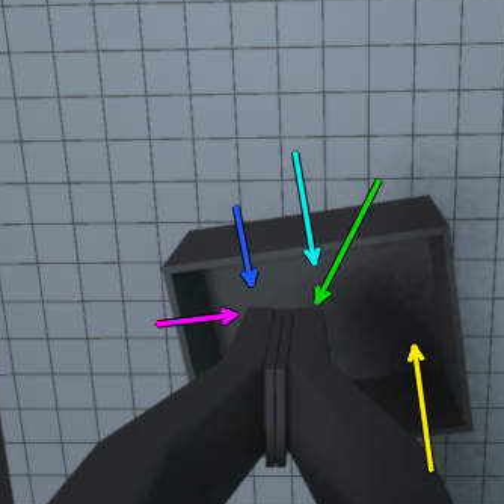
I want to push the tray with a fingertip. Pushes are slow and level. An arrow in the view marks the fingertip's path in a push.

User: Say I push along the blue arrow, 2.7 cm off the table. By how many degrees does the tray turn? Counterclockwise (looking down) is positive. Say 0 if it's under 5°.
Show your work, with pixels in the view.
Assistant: The push goes from (236, 207) to (251, 284).
In the view, it goes mostly down.
The center of mass is at (322, 318).
The push's line passes left of the center of mass.
Pushing down, left of the center of mass, turns it counterclockwise.
Answer: 14
